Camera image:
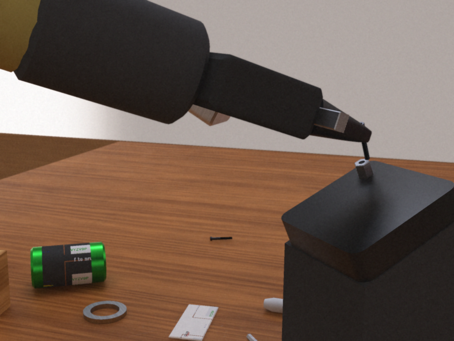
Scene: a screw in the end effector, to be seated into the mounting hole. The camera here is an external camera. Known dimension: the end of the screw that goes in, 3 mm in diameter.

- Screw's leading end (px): (367, 158)
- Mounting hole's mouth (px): (361, 162)
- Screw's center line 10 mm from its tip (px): (364, 144)
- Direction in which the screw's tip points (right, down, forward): [0.28, 0.82, 0.49]
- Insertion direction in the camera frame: [0.35, 0.86, 0.37]
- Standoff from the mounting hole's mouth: 1 mm
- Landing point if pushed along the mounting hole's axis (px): (368, 160)
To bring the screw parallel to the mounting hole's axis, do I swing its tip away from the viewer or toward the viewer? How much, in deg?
Unclear from this view: probably between 11° toward and 18° away. I'd look again from closer, or from another side.
